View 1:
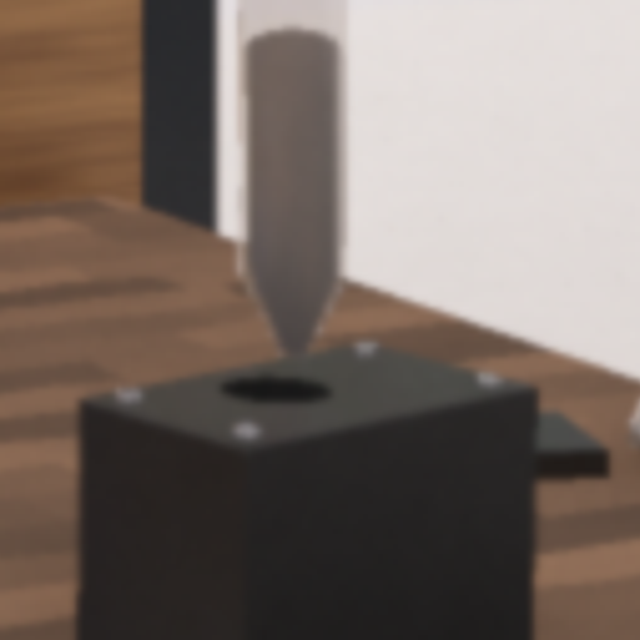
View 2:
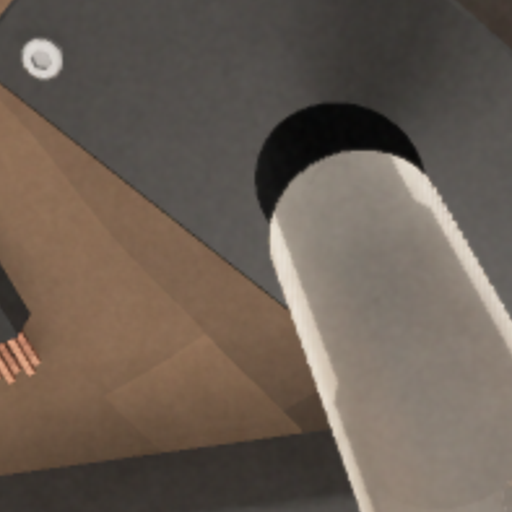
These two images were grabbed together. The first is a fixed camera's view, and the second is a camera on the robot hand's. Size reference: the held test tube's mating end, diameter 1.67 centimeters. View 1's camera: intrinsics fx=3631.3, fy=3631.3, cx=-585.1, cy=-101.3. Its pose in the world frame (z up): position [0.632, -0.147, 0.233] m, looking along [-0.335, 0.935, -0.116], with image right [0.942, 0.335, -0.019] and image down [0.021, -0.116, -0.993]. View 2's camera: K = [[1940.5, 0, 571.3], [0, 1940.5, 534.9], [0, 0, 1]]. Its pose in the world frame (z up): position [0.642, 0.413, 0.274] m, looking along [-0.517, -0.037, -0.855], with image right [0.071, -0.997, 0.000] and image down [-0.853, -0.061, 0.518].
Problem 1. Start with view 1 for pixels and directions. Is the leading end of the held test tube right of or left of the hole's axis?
Right
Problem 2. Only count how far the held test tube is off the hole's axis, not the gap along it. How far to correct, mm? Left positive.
2.9 mm
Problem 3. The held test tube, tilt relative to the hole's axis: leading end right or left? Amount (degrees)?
Right, 0.9°
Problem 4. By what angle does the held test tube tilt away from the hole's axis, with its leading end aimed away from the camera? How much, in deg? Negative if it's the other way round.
15.3
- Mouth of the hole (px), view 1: (275, 390)
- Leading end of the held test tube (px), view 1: (294, 354)
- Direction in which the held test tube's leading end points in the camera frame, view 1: [0.10, 0.93, 0.36]
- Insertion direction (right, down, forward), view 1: [0.02, 0.99, 0.12]
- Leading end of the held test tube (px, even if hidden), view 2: (333, 179)
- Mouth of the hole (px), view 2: (340, 185)
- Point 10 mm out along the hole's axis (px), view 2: (330, 222)
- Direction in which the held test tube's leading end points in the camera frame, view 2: [-0.26, -0.51, 0.82]
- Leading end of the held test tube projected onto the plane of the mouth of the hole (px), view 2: (339, 158)
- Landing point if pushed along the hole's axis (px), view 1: (294, 391)
